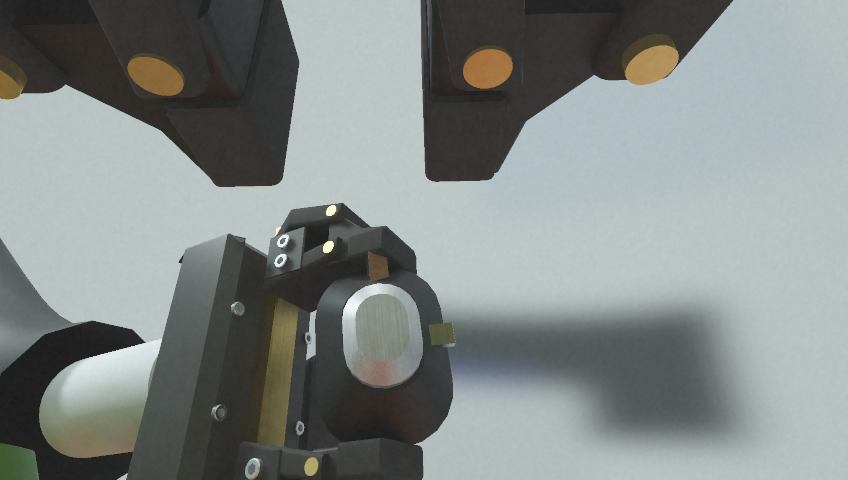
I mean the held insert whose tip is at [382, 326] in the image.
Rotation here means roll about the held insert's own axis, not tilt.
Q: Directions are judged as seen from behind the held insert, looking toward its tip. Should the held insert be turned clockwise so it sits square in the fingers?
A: No
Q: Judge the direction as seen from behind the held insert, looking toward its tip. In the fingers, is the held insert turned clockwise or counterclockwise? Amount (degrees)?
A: Clockwise, 6°
